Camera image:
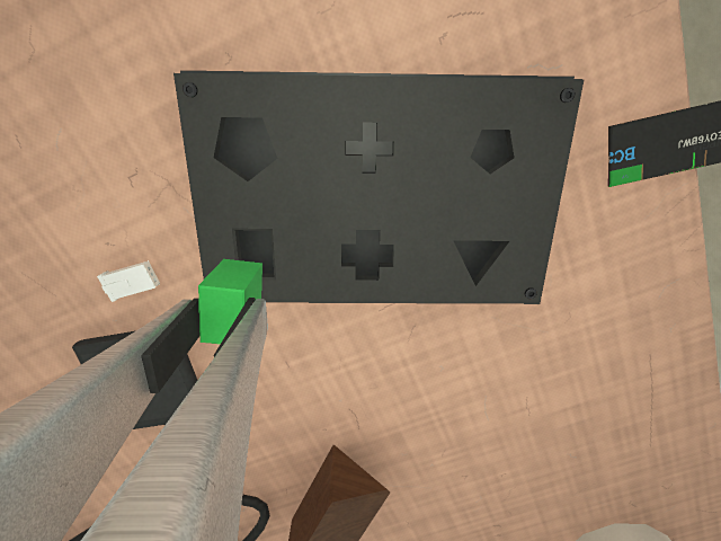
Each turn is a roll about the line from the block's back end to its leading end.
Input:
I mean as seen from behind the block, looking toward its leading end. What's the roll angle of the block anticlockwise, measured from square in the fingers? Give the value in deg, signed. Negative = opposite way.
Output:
-7.2
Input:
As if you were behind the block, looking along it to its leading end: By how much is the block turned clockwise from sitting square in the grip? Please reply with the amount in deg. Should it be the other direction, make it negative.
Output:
7.2
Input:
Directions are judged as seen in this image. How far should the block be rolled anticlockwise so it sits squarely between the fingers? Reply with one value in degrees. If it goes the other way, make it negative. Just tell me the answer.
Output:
7.2
